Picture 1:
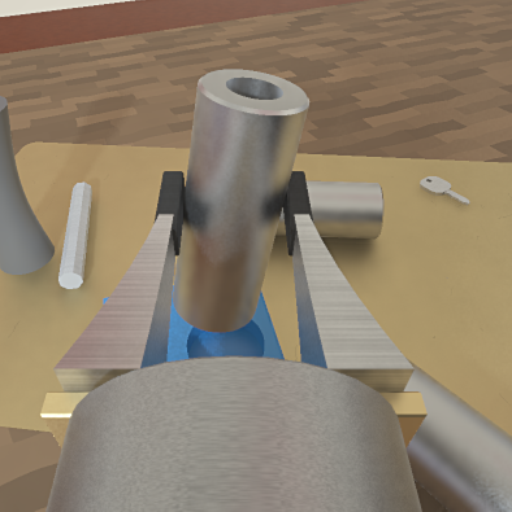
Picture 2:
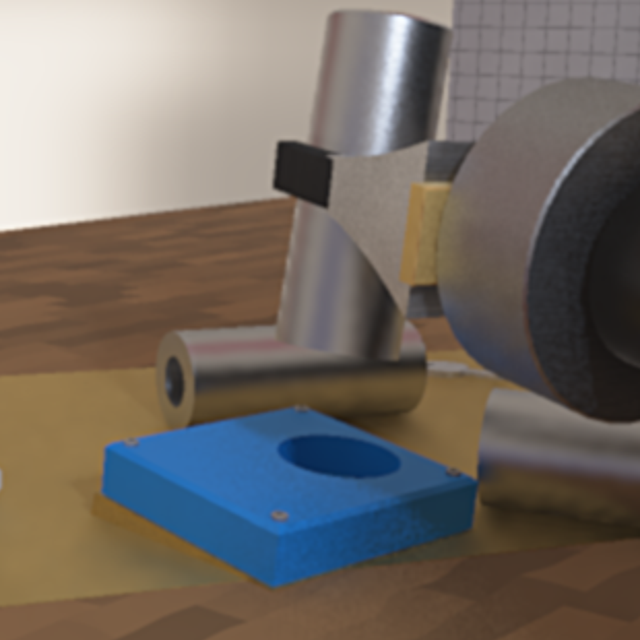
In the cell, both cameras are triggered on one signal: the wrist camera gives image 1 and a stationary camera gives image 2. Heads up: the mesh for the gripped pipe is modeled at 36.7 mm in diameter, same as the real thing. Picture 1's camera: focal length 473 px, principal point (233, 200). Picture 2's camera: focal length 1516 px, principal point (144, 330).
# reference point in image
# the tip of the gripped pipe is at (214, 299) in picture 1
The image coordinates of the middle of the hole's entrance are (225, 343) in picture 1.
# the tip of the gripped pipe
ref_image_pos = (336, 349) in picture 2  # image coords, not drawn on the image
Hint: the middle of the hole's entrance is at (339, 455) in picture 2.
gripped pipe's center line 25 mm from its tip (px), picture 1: (223, 255)
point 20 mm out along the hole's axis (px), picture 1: (225, 319)
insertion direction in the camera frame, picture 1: [0.00, 0.74, 0.67]
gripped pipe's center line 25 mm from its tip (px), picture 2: (350, 265)
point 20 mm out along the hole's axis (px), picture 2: (346, 392)
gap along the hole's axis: 33.0 mm
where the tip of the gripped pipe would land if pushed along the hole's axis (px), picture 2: (323, 455)
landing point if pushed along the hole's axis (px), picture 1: (216, 340)
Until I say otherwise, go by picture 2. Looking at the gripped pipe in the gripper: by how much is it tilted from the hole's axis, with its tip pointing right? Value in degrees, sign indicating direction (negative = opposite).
-3
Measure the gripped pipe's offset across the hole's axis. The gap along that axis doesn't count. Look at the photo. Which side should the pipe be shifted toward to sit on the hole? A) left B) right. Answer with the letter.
B
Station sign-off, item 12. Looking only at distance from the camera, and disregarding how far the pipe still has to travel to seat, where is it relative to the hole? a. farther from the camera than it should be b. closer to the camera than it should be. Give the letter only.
b
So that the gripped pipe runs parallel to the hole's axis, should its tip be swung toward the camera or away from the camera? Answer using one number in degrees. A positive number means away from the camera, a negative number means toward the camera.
+12
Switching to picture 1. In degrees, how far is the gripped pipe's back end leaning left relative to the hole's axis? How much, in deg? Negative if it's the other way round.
-9
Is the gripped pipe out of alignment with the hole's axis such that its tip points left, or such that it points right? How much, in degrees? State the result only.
9° left
